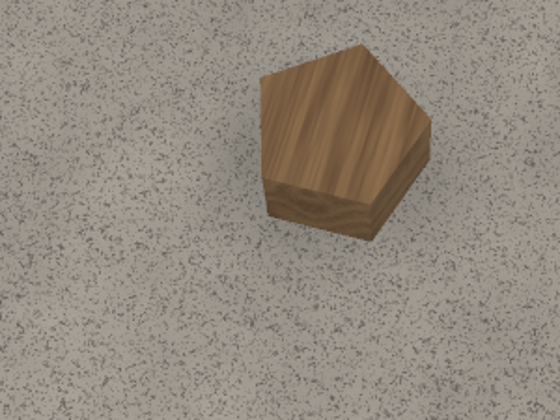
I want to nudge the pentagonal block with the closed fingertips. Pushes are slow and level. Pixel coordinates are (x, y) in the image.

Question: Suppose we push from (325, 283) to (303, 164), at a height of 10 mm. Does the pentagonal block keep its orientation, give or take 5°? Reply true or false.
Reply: false
